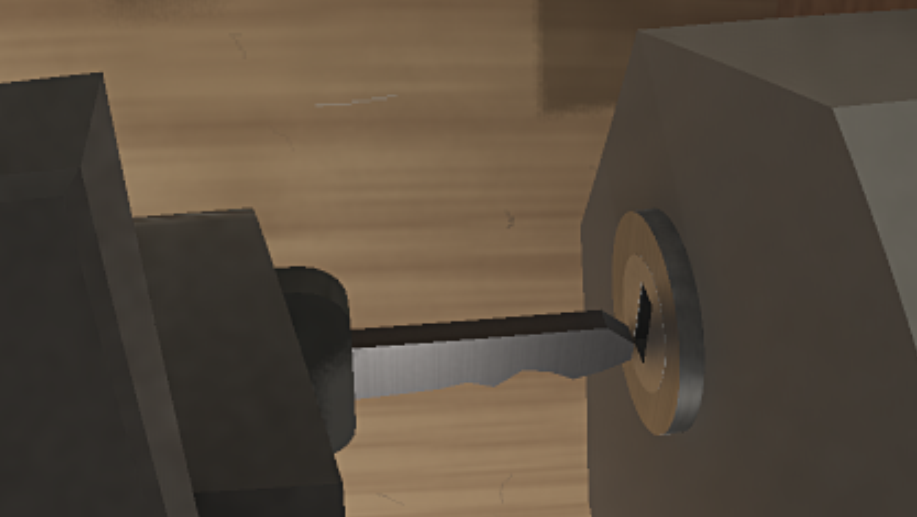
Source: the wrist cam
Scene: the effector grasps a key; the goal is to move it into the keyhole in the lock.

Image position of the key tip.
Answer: (629, 342)

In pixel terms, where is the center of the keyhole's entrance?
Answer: (643, 323)

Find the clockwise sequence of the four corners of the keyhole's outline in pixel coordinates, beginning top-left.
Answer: (642, 281), (652, 306), (643, 365), (634, 340)

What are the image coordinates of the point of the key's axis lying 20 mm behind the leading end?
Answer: (425, 359)

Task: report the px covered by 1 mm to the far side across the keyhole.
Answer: 2.9

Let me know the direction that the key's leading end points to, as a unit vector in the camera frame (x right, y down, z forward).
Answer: [1.00, -0.08, -0.06]

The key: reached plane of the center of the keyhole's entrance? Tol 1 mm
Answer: Yes

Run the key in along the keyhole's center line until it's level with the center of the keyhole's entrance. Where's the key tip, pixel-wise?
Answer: (631, 342)

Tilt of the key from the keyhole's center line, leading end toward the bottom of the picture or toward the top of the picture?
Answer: Down

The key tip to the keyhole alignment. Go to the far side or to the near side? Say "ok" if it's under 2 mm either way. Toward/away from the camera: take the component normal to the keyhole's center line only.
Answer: Near side

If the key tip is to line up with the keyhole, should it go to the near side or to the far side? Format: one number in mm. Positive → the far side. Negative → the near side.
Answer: -4.9

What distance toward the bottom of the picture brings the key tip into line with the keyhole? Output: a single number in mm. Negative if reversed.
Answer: -1.6

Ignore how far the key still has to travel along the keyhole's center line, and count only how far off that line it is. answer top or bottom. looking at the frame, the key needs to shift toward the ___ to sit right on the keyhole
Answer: top

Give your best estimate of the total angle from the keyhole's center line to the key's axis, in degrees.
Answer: 3°
